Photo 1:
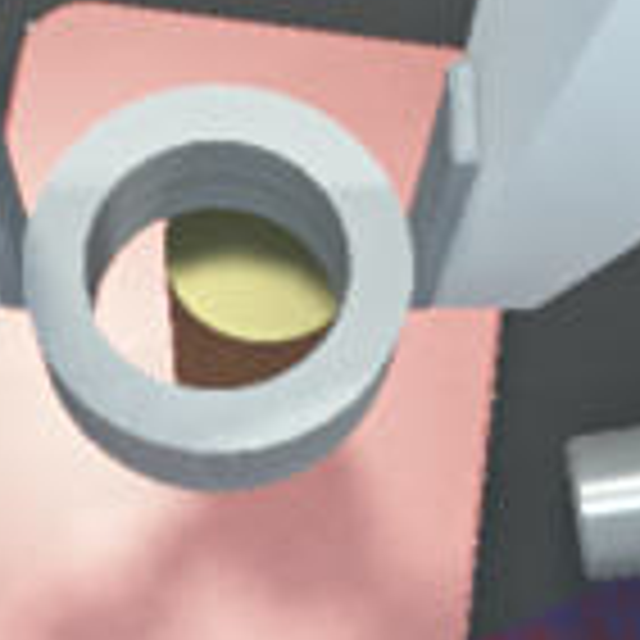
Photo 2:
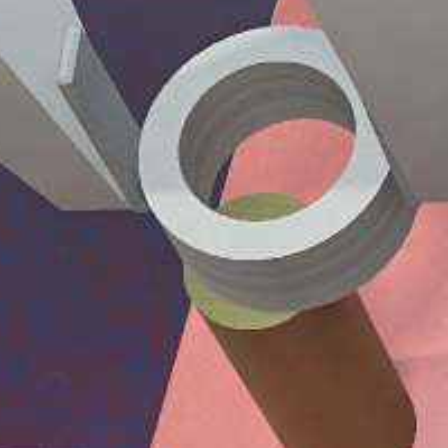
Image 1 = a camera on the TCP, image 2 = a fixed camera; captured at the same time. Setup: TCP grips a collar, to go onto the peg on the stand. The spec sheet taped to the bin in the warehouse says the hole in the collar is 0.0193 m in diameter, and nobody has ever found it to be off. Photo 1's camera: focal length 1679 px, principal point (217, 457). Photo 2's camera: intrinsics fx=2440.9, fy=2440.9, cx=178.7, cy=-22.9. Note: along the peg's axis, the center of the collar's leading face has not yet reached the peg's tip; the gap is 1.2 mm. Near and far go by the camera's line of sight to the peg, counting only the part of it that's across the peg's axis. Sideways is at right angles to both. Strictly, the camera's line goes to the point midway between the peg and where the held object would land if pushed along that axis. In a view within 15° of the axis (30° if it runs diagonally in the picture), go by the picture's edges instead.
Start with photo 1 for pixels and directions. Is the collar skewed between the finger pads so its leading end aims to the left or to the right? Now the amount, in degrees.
0°
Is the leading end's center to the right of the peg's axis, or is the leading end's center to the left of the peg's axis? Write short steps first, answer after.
Leading end at (217, 320), peg at (265, 243)
Gap along the axis ≈ 1.2 mm
Pushed straight on, it lands at (217, 326)
Its miss has a component of 44.7 px to the left
Scale that way ≈ 12.44 px/mm
Offset = 44.7 / 12.44 = 3.6 mm
Answer: left
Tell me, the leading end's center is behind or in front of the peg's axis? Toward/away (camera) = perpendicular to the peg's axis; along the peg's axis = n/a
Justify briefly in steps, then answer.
Photo 1: leading end at (217, 320), peg at (265, 243)
Photo 2: leading end at (294, 195), peg at (256, 259)
Let g be the gap along the axis, d the offset away from photo 1's camera, and s the offset to the right in photo 1
s ≈ -3.6 mm
In photo 1 it looks -6.3 mm out along the axis: 0.38 g + 0.93 d + 0.03 s = -6.3
In photo 2 it looks 4.0 mm out along the axis: 0.51 g - 0.71 d + 0.48 s = 4.0
Solving: g = 1.3 mm, d = -7.2 mm
Answer: in front
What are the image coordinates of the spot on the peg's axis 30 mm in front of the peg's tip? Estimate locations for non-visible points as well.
(278, 65)
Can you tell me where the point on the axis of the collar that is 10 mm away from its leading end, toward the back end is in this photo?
(217, 275)
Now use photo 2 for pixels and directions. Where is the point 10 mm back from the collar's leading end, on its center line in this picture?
(272, 151)
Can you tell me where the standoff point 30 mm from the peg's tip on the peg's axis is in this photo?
(180, 122)
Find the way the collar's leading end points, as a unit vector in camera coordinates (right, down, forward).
[0.28, 0.54, 0.79]
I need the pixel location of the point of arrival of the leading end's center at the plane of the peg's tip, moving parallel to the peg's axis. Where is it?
(297, 201)
